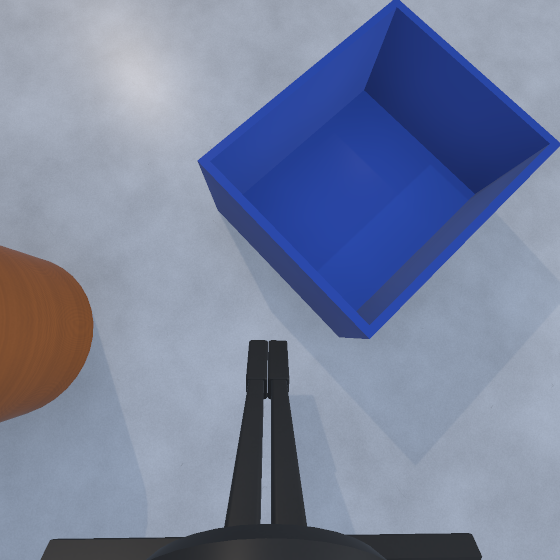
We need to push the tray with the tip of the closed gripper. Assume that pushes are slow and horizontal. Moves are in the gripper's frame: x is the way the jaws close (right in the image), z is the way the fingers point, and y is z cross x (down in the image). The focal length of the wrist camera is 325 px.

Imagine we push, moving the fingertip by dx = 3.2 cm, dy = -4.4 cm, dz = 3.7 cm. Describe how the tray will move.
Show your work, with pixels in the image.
The push goes from (268, 350) to (328, 242).
In the image, it goes mostly up.
The center of mass is at (361, 187).
The push's line passes through the center of mass.
Pushing up, through the center of mass, slides it with almost no turn.
Answer: It slides along with almost no turn.
